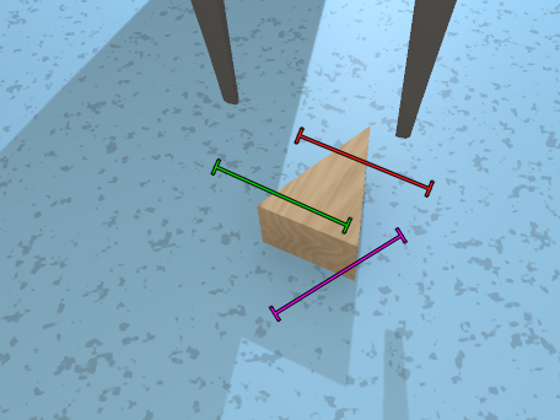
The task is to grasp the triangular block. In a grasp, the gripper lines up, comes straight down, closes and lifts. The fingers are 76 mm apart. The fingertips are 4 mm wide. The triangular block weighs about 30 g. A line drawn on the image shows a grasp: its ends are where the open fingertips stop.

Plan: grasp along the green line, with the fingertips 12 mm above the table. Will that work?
No
